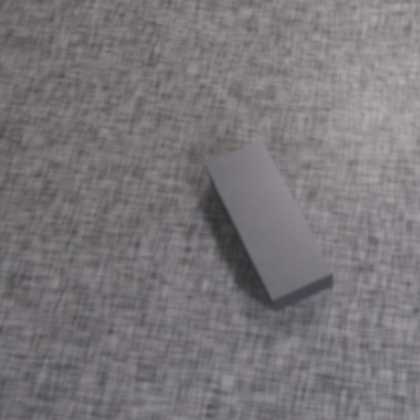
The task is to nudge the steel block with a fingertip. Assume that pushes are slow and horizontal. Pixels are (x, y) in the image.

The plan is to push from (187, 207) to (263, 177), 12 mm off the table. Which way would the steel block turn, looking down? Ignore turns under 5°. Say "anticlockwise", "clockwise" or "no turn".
clockwise
